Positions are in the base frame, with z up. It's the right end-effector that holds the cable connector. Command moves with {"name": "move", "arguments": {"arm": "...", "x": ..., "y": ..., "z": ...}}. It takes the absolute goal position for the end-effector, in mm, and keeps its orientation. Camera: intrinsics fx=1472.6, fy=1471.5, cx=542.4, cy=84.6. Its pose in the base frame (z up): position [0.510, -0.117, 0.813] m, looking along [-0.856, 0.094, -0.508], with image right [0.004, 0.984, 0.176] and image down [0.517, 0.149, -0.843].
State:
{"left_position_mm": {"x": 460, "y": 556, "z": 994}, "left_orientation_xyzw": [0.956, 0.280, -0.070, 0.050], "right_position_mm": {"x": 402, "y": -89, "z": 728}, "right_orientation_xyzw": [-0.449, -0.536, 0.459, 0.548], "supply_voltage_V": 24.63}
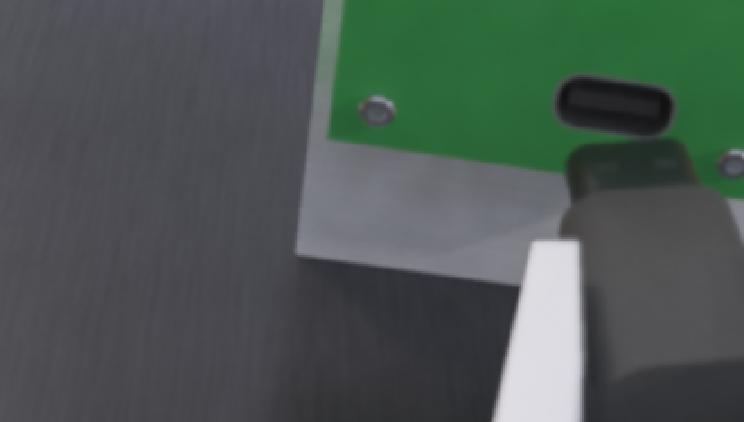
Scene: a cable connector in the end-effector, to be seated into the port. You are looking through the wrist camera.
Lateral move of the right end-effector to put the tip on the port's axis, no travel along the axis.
{"name": "move", "arguments": {"arm": "right", "x": 402, "y": -89, "z": 725}}
